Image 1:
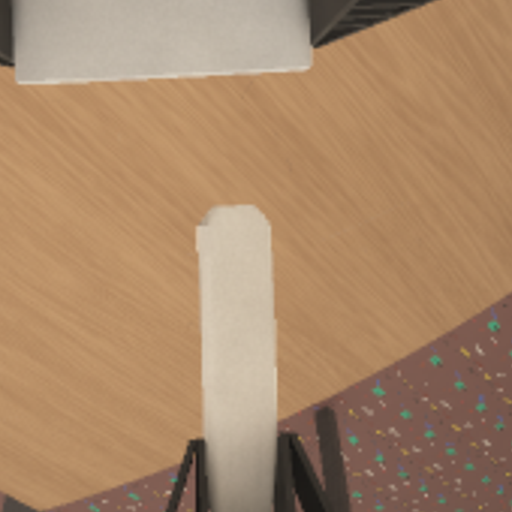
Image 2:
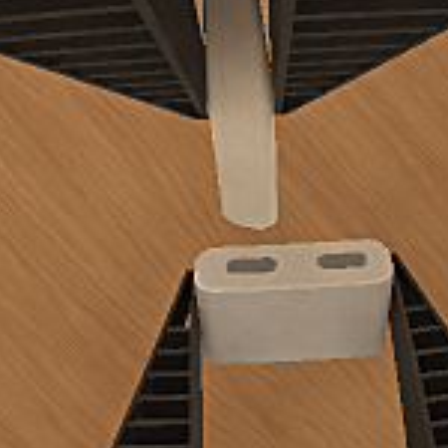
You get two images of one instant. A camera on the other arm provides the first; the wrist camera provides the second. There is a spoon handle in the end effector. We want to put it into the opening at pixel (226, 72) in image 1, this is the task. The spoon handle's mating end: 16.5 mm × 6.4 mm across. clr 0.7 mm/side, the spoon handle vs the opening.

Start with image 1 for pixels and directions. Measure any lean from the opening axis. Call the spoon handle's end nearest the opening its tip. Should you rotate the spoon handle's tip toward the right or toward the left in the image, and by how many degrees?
Toward the right, 2°

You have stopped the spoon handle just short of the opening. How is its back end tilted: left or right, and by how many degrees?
Right, 2°

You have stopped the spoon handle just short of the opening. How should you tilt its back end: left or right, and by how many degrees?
Left, 2°

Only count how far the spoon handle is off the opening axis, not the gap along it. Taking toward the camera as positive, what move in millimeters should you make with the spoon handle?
-12.9 mm

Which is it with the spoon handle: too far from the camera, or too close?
Too close to the camera, 12.9 mm.

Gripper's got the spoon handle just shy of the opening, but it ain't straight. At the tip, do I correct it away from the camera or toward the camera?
Toward

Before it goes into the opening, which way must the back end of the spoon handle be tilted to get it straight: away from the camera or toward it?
The back end must be tilted 18° away from the camera.

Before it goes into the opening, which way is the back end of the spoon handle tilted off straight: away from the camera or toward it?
The back end is tilted 18° toward the camera.
